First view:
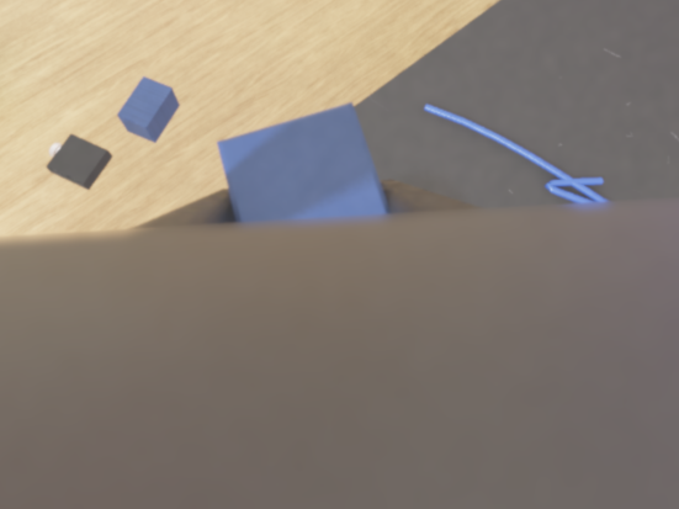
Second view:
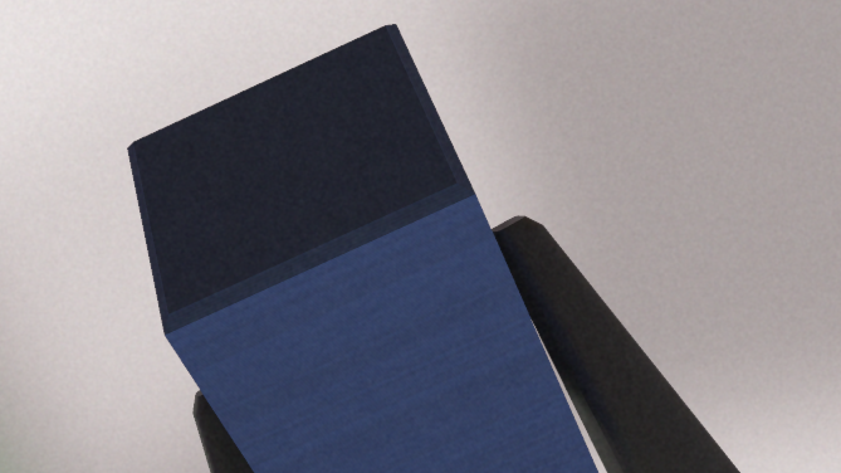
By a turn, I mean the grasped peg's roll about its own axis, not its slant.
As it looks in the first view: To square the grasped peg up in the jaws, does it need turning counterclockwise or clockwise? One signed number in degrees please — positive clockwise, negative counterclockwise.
13
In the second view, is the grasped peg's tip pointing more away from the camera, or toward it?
toward
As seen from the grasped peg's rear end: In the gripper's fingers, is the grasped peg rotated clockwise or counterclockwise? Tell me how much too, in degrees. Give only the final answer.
13° counterclockwise
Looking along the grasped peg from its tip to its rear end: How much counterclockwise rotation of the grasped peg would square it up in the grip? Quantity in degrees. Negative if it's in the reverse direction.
13
